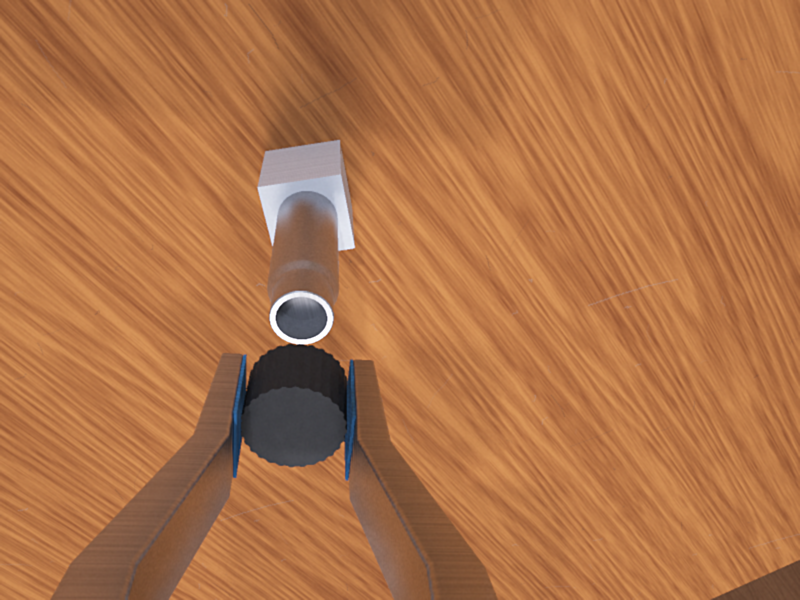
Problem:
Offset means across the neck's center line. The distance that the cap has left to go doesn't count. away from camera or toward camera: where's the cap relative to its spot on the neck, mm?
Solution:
away from camera, 1.8 mm
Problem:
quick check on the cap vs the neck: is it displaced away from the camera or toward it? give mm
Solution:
away from the camera, 1.8 mm
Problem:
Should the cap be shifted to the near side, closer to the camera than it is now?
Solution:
Yes
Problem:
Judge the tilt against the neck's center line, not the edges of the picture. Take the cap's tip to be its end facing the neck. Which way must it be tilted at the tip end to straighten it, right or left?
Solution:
left
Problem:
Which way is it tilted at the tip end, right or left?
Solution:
right
